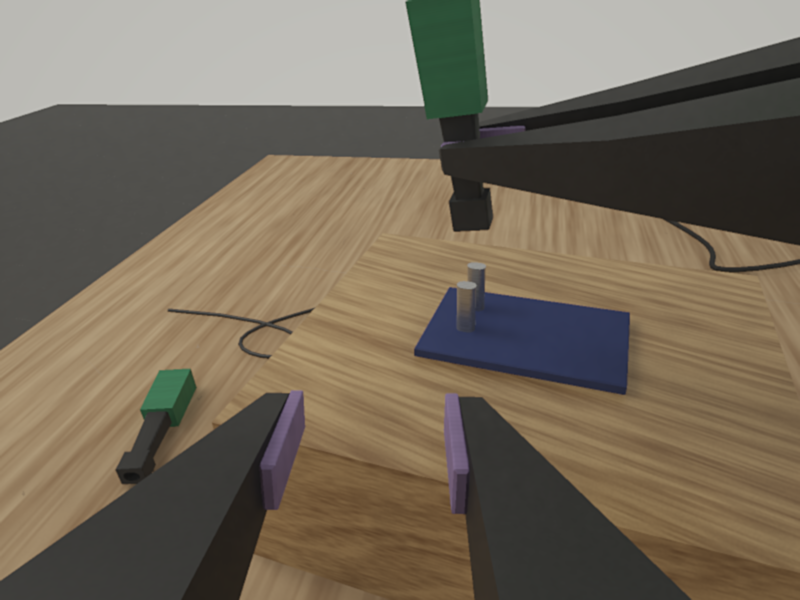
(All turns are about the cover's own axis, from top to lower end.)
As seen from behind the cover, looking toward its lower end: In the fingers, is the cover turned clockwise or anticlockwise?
anticlockwise
